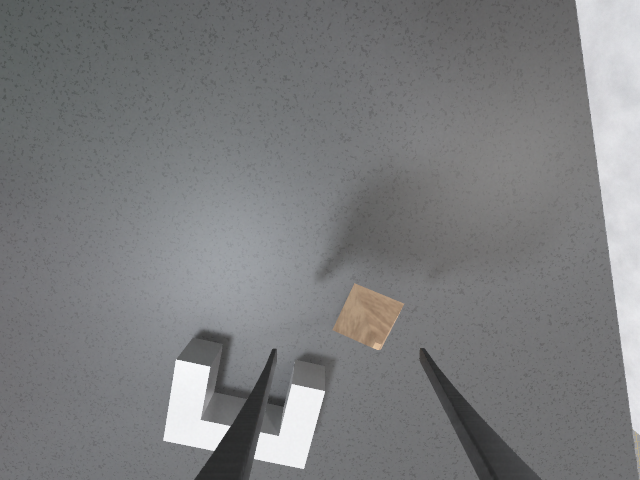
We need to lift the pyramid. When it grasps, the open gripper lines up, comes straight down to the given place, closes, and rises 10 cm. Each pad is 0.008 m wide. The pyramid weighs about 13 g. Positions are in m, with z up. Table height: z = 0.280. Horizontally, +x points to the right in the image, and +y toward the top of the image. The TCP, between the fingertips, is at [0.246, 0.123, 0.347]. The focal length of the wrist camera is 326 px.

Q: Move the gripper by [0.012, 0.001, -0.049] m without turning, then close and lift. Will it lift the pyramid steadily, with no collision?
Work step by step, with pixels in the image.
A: Open fingertips: [304, 310] and [416, 310]
Their height above the table: 0.018 m
Way in: clear.
The fingers overlap it by 0.010 m from their tips.
They meet a corner or a slope.
That's too steep for friction to hold.
Answer: No

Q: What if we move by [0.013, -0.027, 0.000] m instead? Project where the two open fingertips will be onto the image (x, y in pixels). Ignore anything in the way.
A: [303, 399] and [441, 399]

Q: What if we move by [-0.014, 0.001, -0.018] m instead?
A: [256, 334] and [385, 334]

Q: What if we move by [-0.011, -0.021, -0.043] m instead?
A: [270, 345] and [382, 345]

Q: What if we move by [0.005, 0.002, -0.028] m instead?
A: [291, 324] and [413, 323]
